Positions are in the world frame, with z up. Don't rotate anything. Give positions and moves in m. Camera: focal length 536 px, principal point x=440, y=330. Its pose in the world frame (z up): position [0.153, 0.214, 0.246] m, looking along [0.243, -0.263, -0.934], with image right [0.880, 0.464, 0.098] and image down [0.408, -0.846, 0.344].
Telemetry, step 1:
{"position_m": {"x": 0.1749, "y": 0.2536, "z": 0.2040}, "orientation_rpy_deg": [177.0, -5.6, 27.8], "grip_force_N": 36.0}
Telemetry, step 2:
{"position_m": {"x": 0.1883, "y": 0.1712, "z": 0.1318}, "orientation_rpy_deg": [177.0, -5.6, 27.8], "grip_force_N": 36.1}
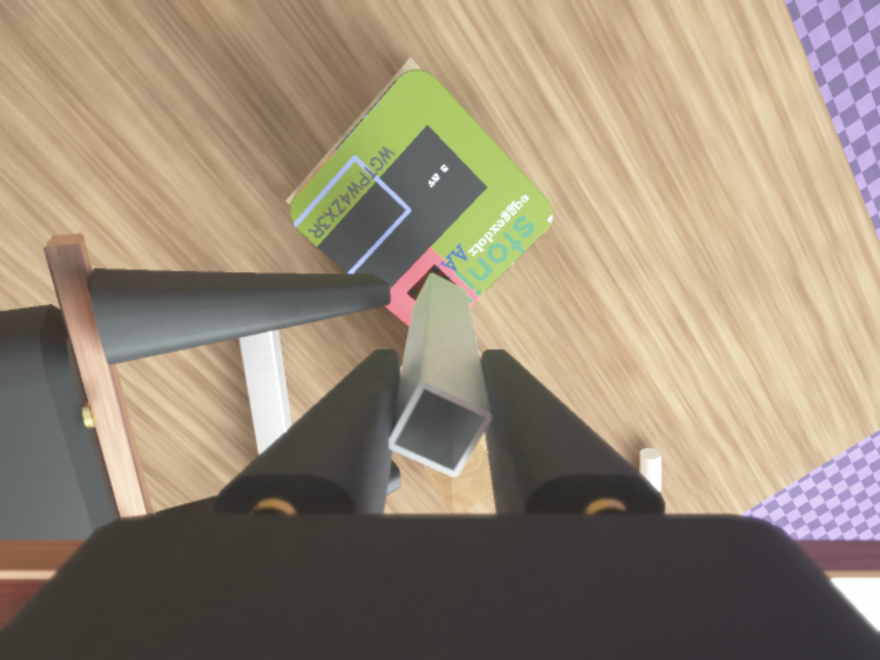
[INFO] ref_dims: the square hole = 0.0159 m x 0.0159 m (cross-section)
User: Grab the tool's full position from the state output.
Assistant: {"x": 0.1883, "y": 0.1712, "z": 0.1318}
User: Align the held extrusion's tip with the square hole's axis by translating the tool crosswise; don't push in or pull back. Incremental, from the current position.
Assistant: {"x": 0.0004, "y": -0.0017, "z": 0.0000}
